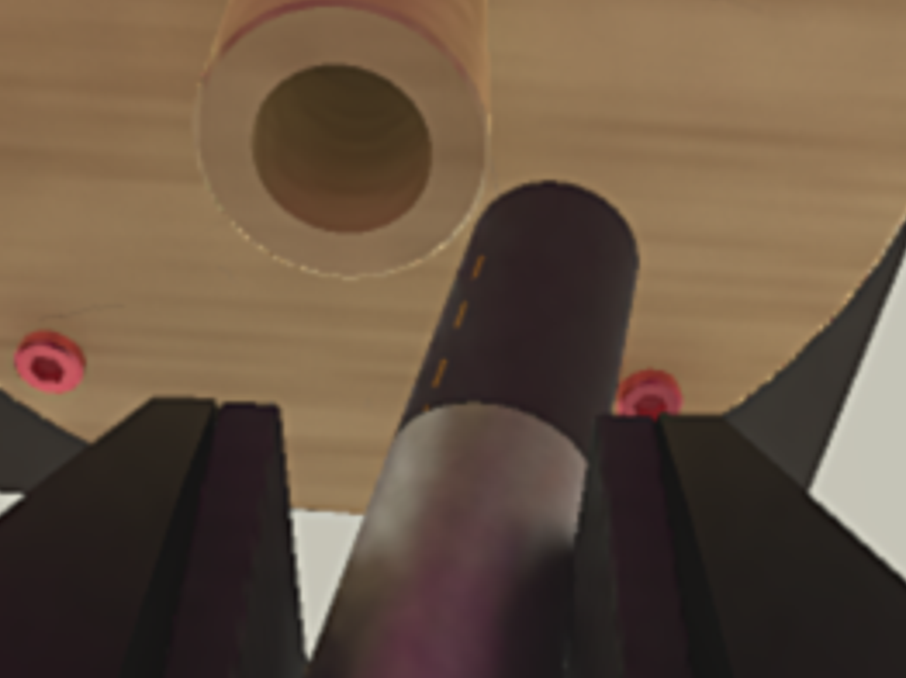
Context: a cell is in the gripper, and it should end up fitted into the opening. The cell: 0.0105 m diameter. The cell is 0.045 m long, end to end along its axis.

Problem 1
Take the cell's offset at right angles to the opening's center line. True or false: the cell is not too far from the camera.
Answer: False
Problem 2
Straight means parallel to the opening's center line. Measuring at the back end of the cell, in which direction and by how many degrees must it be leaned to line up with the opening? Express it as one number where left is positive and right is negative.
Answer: -11.4°
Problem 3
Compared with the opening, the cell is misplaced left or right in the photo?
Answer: Right
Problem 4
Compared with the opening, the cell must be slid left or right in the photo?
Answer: Left
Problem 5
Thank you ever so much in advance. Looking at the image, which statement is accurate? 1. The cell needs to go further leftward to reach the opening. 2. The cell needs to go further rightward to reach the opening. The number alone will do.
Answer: 1
